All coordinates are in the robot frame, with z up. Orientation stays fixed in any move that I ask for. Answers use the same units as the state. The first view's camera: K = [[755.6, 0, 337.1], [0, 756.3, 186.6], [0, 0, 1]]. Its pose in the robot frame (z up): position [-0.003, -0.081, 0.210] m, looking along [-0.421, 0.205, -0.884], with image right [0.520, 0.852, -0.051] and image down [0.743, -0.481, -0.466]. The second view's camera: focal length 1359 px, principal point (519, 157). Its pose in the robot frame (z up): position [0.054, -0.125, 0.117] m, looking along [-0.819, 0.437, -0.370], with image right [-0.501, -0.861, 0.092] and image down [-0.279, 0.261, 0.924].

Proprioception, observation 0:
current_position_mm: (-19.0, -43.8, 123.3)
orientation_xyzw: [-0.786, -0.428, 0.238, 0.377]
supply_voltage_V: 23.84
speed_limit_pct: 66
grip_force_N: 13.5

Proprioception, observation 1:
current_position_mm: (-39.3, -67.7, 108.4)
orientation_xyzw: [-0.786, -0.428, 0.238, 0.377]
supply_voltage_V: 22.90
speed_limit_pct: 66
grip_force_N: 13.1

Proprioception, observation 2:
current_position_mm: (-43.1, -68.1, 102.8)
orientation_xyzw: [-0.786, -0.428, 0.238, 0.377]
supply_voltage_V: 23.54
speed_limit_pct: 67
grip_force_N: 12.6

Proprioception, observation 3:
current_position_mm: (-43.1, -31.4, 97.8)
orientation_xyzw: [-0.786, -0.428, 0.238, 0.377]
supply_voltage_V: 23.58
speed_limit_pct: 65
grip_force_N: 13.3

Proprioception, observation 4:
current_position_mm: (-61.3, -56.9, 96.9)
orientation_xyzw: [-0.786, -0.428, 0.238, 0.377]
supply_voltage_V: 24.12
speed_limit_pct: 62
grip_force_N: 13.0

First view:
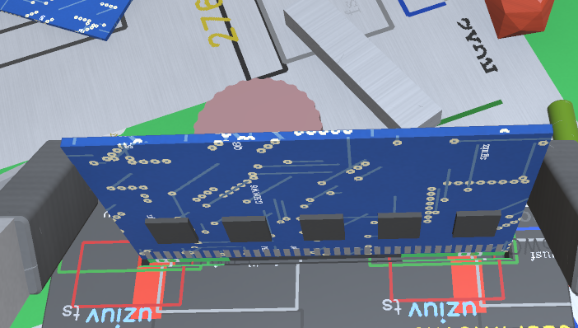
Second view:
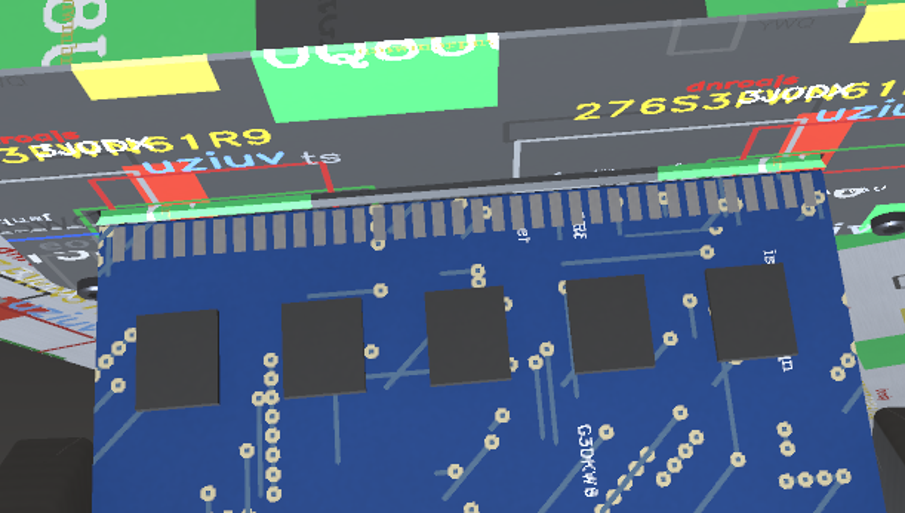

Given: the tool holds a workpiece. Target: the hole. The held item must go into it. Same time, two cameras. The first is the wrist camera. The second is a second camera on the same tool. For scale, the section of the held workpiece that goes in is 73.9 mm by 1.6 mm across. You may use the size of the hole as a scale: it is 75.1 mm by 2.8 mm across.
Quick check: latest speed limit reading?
62%
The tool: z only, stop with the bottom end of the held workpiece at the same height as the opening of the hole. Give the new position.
(-61.3, -56.9, 95.7)
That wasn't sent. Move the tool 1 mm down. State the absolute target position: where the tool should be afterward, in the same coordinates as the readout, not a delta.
(-61.3, -56.9, 95.9)
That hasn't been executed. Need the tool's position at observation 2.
(-43.1, -68.1, 102.8)
